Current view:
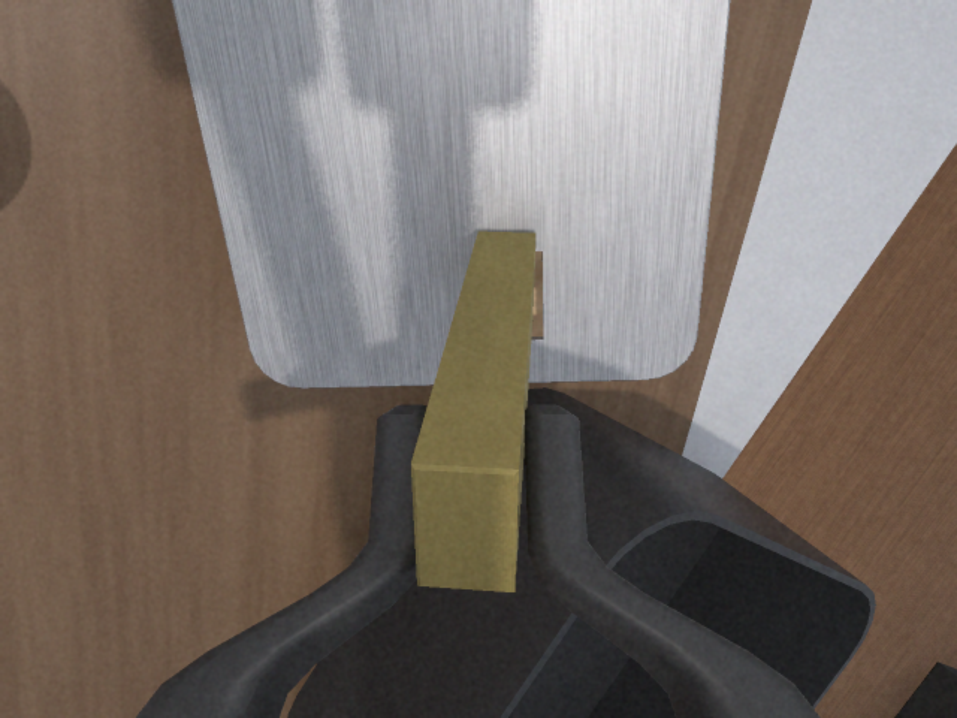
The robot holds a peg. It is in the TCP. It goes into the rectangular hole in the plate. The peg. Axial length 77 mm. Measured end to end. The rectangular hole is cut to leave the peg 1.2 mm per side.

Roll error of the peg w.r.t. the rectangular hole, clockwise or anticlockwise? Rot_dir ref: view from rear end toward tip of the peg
clockwise

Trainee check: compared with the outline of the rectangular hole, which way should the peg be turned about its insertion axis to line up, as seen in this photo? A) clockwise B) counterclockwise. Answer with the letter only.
B

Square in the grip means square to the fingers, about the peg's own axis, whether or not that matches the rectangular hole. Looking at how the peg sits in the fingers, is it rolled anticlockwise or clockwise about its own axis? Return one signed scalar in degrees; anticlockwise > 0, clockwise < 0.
0

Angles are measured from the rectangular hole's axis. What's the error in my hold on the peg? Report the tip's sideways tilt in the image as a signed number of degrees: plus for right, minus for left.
3°

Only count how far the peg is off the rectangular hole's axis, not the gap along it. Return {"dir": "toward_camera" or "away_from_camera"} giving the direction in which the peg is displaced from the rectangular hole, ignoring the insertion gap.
{"dir": "toward_camera"}

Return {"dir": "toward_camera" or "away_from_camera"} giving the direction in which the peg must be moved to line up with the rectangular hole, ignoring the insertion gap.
{"dir": "away_from_camera"}
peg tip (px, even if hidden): (506, 273)
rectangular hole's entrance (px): (509, 297)
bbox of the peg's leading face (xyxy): [480, 232, 534, 311]
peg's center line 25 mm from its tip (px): (497, 327)
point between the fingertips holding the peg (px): (477, 414)
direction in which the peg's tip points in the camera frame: [0.09, -0.47, 0.88]
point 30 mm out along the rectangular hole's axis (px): (509, 369)
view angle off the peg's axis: 22°
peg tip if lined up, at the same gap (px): (509, 301)
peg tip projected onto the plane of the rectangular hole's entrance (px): (506, 269)
